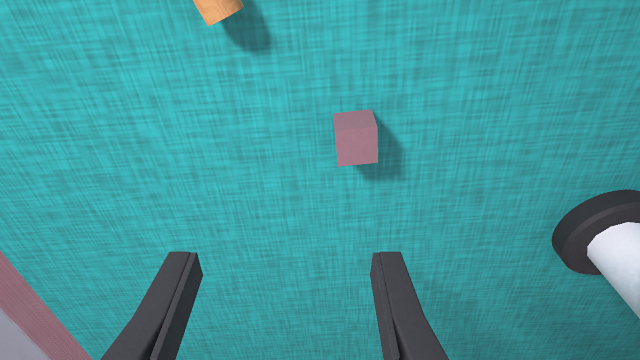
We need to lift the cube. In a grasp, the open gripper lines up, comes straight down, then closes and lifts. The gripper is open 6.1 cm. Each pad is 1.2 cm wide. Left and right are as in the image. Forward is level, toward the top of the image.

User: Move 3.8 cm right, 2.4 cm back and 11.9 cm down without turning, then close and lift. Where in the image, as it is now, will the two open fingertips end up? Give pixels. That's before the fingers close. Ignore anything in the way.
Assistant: (311, 152) and (401, 152)

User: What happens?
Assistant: The fingers miss it, and close on air.
